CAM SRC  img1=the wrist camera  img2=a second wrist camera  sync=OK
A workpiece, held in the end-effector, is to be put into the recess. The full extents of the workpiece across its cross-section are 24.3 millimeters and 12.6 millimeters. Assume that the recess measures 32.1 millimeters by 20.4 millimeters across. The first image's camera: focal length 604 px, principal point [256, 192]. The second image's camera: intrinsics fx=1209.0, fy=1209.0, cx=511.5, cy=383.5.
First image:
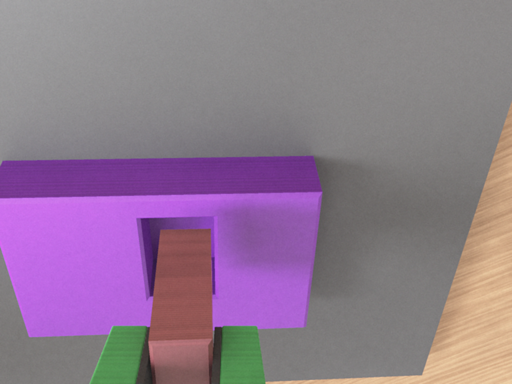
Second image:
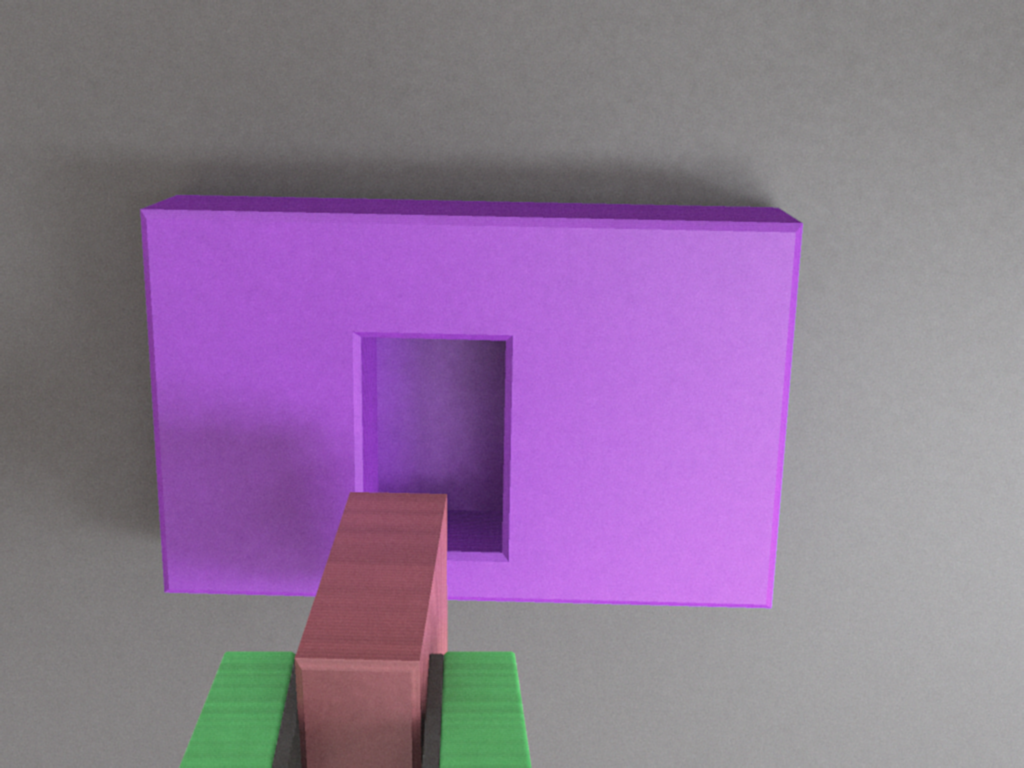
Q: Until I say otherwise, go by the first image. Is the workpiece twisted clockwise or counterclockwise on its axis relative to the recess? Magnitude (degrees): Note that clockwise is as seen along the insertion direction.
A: 0 degrees

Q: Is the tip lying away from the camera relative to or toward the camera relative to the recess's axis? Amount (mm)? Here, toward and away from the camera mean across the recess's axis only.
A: 13 mm toward

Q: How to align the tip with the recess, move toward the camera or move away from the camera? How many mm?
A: 13 mm away

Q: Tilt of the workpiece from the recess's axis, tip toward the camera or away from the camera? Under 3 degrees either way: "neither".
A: Away

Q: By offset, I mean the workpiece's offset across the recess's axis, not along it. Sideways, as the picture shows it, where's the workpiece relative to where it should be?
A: Too far right
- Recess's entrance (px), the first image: [180, 261]
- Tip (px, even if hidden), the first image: [187, 264]
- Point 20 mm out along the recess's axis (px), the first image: [177, 313]
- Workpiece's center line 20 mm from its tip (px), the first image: [185, 318]
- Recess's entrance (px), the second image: [432, 449]
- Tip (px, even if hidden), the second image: [400, 571]
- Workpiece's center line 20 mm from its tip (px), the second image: [382, 656]
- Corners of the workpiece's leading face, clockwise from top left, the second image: [357, 494], [441, 496], [441, 644], [362, 642]
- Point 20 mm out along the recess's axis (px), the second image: [419, 499]
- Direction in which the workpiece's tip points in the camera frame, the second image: [0.02, -0.36, 0.93]
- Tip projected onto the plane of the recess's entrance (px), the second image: [411, 531]
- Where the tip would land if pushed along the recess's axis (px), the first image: [188, 228]
